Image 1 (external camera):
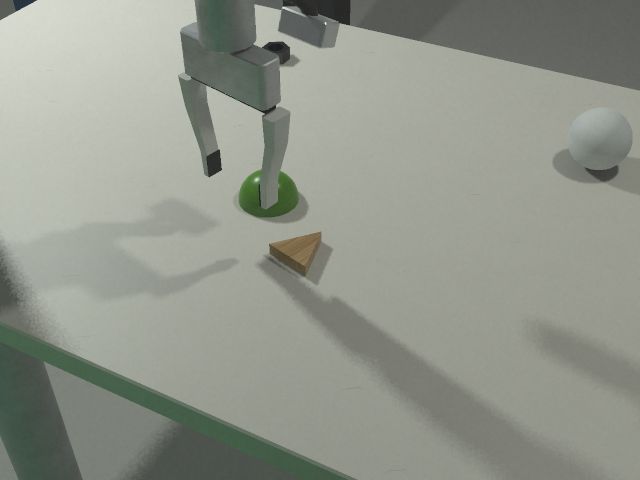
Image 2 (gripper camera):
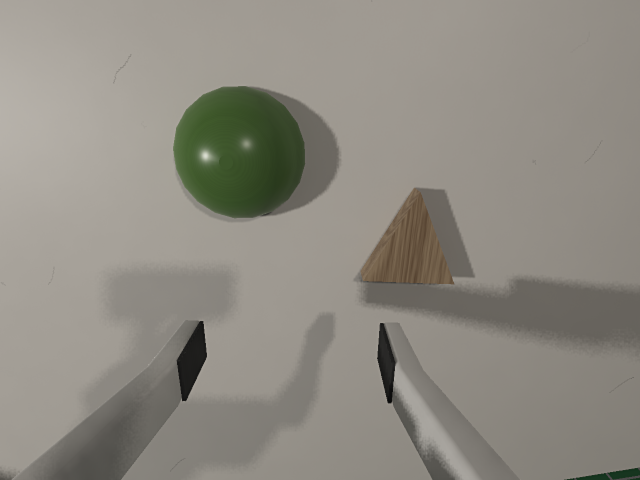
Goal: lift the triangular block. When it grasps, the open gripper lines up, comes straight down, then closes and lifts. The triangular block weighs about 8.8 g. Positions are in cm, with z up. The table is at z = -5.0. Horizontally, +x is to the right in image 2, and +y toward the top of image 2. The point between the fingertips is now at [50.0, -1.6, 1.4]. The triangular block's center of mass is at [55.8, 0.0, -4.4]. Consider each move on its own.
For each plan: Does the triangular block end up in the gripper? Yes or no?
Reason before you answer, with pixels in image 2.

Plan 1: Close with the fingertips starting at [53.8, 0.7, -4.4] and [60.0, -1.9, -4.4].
Open fingertips: [372, 237] and [484, 283]
Their height above the table: 0.6 cm
Way in: clear.
The fingers overlap it by 0.6 cm from their tips.
Width at the pads: 4.3 cm
Once gripped, the pads press on it head-on.
Weight: about 8.8 g
Center of mass: [409, 249], 0.5 cm horizontally from the middle of where it's gripped
The pads can hold that.
Answer: Yes

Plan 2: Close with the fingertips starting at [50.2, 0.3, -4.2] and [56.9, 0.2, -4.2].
Open fingertips: [302, 246] and [432, 247]
Their height above the table: 0.8 cm
Way in: a finger hits the triangular block at [436, 236].
Answer: No

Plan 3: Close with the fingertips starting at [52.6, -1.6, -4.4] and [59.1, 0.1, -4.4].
Open fingertips: [348, 277] and [473, 248]
Their height above the table: 0.6 cm
Way in: clear.
The fingers overlap it by 0.6 cm from their tips.
Width at the pads: 4.4 cm
Once gripped, the pads press on it about 5° from head-on.
Weight: about 8.8 g
Center of mass: [409, 249], 0.9 cm horizontally from the middle of where it's gripped
The pads can hold that.
Answer: Yes
